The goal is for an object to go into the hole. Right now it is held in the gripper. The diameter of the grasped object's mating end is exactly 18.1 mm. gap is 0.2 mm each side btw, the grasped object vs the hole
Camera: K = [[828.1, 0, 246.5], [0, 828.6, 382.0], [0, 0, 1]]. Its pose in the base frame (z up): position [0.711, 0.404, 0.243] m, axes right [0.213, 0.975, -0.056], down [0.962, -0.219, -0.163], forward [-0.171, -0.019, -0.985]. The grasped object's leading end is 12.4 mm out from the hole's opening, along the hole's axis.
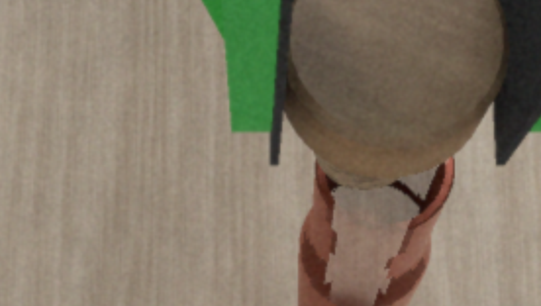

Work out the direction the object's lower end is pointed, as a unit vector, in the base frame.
[-0.01, -0.05, -1.00]

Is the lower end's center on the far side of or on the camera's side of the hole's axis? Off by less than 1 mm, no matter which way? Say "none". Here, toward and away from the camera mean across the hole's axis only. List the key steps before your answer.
Lower end at (363, 141), hole at (384, 166)
Gap along the axis ≈ 12.4 mm
Pushed straight in, it lands at (357, 177)
Its miss has a component of 16.0 px towards the camera
Scale that way ≈ 6.15 px/mm
Offset = 16.0 / 6.15 = 2.6 mm
=> camera's side

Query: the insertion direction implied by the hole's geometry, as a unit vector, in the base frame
[0.00, 0.00, -1.00]

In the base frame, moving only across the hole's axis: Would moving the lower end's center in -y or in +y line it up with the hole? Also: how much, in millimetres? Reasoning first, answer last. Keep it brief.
Move right ≈ 3.8 mm, along [0.43, 0.90, 0.00]
Move away from the camera ≈ 2.6 mm, along [-0.90, 0.43, 0.00]
y: 3.8 × 0.9 + 2.6 × 0.43 = 4.5 mm
=> 4.5 mm +y

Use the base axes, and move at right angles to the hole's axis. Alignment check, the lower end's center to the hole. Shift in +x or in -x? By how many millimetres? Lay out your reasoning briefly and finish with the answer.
Move right ≈ 3.8 mm, along [0.43, 0.90, 0.00]
Move away from the camera ≈ 2.6 mm, along [-0.90, 0.43, 0.00]
x: 3.8 × 0.43 + 2.6 × -0.9 = -0.7 mm
=> 0.7 mm -x

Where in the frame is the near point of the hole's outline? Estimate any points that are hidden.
(372, 222)

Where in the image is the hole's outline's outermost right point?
(444, 178)

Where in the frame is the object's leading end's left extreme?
(313, 130)

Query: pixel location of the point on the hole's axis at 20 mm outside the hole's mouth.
(401, 102)

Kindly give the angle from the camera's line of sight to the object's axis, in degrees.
27

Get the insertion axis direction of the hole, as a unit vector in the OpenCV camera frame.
[0.06, 0.16, 0.99]

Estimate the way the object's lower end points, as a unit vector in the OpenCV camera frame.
[0.00, 0.16, 0.99]

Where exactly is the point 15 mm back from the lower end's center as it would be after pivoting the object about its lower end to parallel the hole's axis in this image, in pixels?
(374, 85)
